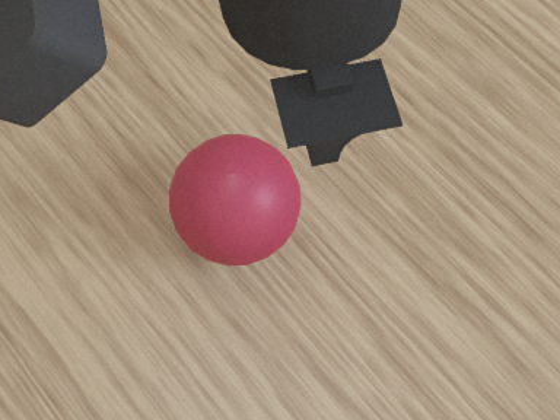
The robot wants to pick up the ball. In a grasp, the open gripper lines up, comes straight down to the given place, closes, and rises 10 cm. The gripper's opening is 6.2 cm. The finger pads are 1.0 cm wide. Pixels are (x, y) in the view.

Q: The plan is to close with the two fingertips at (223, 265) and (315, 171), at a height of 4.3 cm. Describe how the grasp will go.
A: It slips out as the fingers close.
